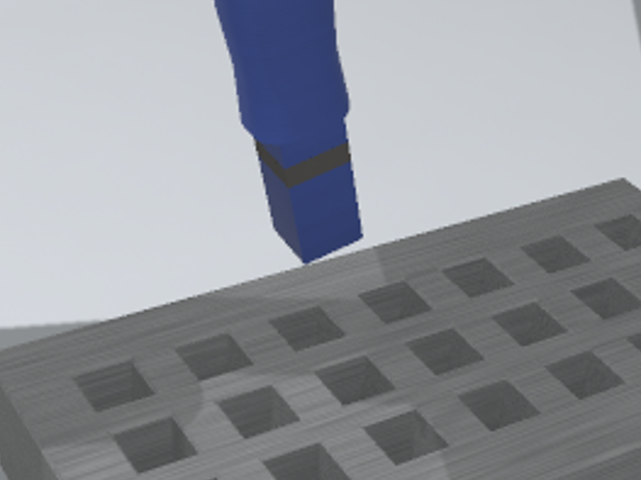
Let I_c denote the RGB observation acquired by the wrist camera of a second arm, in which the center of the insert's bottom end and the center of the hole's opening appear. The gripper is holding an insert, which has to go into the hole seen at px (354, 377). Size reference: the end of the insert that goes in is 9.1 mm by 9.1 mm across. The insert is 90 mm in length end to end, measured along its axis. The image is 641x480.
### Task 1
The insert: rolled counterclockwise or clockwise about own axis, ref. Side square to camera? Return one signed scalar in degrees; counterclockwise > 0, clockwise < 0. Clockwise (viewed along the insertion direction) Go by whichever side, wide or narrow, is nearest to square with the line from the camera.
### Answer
21.0

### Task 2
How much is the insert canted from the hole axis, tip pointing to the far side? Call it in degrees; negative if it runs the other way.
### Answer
7.1

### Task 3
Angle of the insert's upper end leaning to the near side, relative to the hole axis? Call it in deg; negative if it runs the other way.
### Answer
7.1

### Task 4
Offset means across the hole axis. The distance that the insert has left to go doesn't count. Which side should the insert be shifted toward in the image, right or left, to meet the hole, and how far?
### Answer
Right, 6.6 mm

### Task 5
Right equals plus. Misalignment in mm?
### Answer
-6.6 mm

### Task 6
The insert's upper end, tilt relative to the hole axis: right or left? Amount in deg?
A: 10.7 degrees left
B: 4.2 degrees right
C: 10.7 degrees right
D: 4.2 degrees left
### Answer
A

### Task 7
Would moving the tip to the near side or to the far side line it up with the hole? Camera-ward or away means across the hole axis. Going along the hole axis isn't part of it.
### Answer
Far side

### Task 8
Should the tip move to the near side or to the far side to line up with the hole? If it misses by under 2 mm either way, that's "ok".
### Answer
Far side
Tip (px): [318, 235]
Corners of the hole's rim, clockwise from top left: [313, 368], [365, 352], [396, 386], [344, 403]
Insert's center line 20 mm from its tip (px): [294, 109]
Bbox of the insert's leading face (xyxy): [276, 207, 361, 265]
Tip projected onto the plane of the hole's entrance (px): [310, 393]
